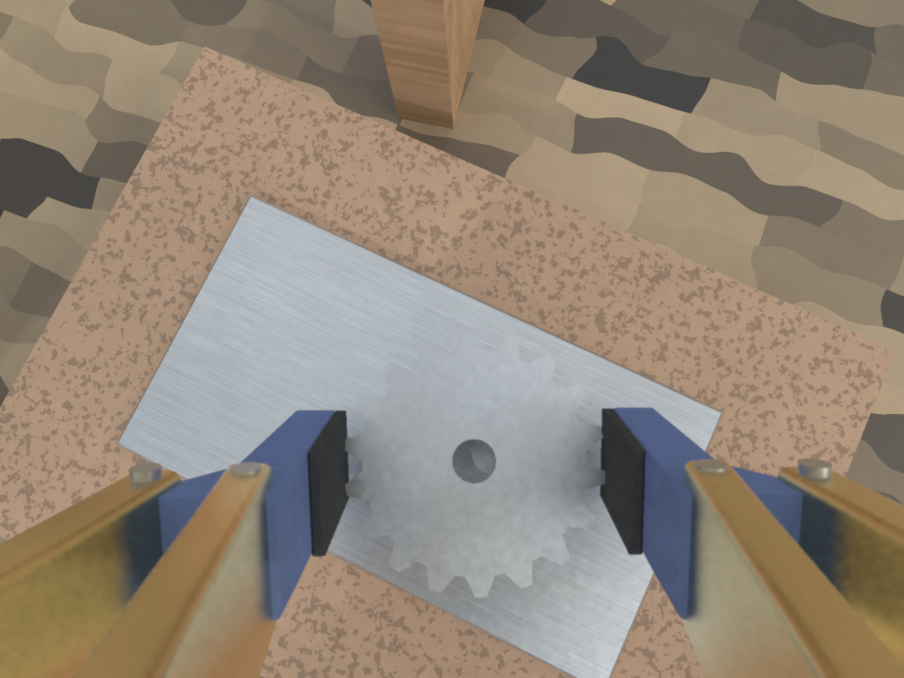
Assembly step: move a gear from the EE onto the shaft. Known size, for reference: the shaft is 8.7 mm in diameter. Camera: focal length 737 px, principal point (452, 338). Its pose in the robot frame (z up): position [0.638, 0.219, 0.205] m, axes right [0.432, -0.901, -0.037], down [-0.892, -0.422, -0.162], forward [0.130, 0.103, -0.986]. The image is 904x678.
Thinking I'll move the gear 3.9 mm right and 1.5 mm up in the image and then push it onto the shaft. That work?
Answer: Yes. It's already straight, so go ahead.
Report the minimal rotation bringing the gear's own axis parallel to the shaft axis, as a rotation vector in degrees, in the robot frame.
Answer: [-1, 0, 0]
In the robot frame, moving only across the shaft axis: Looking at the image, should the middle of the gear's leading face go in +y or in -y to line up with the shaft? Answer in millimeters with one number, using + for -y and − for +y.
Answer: 2.8
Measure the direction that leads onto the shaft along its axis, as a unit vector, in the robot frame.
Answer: [0.00, 0.00, -1.00]
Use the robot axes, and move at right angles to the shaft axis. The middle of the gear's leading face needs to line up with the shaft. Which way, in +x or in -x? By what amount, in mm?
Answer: +x, 3.0 mm
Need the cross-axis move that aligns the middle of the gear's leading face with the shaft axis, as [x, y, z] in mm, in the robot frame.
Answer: [3.0, -2.8, 0.0]
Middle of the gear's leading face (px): (473, 460)
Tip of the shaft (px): (491, 453)
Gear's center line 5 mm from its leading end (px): (474, 460)
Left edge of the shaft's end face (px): (471, 453)
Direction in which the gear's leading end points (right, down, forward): [0.02, 0.15, 0.99]
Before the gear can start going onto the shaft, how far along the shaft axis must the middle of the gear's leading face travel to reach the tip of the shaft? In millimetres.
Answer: Can't tell exactly from nearly end-on: about 0 to 15 mm. A side view would settle it.
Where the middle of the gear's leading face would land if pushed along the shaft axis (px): (474, 460)
